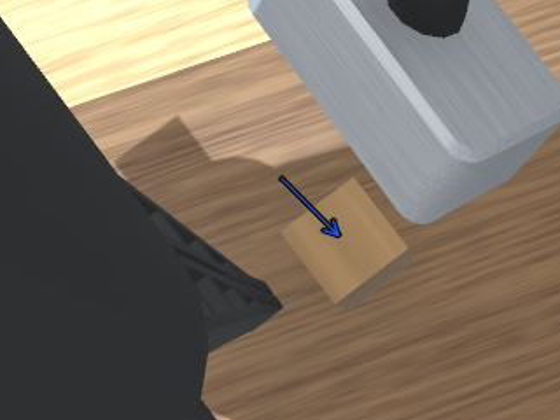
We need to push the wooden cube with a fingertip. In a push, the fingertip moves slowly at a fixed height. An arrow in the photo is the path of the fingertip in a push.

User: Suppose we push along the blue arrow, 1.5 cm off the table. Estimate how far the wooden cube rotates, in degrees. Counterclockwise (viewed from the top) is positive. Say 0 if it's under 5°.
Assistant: 0
